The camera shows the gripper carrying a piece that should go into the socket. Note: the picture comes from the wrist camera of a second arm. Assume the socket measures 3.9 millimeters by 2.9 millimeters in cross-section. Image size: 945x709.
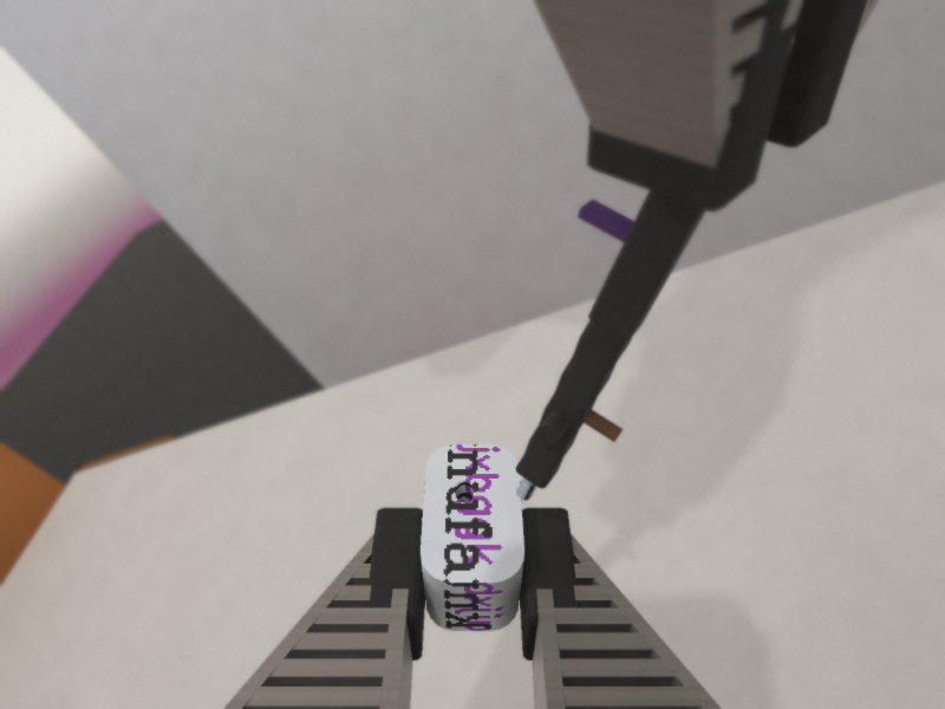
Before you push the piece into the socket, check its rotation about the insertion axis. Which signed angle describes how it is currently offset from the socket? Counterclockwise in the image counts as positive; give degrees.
-33°
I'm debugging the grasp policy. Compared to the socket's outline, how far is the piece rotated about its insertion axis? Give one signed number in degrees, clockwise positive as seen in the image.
33°
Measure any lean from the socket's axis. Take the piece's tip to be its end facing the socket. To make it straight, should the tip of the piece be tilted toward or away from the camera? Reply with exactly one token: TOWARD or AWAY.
AWAY
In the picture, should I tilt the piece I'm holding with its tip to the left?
No
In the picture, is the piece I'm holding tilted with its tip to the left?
Yes
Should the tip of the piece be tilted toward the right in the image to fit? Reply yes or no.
yes
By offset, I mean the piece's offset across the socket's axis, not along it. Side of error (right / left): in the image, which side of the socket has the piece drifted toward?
Right
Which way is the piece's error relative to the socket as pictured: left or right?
Right
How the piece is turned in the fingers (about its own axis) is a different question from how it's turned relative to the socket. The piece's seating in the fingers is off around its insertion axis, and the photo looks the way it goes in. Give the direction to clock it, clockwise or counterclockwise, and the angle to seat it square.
clockwise, 10°
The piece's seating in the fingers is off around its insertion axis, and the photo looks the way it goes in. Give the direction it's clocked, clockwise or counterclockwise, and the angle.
counterclockwise, 10°
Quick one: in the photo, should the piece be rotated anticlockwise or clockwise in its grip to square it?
It should be rotated clockwise in its grip.
